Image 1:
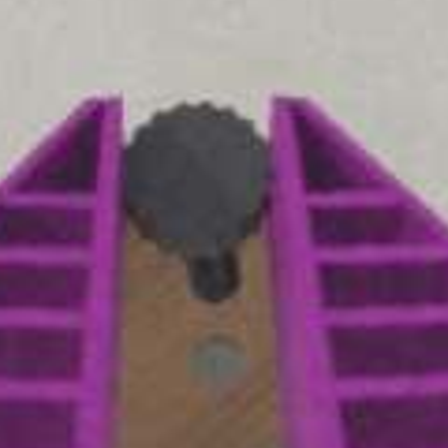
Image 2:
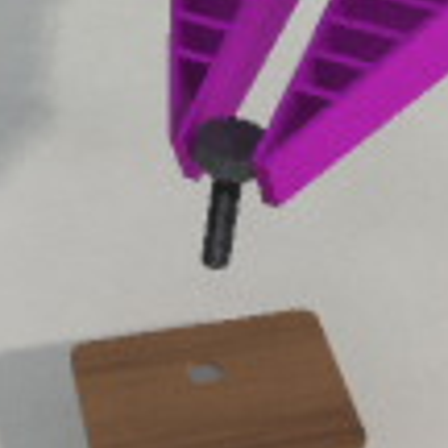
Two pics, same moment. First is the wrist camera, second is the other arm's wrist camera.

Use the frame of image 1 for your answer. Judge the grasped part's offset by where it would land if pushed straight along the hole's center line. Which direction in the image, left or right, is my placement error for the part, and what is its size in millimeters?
Left, 1 mm
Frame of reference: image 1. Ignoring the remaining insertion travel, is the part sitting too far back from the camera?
No.
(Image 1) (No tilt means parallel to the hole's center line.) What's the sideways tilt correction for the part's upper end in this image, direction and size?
Right, 5°
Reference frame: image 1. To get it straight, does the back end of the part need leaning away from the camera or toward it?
Away from the camera
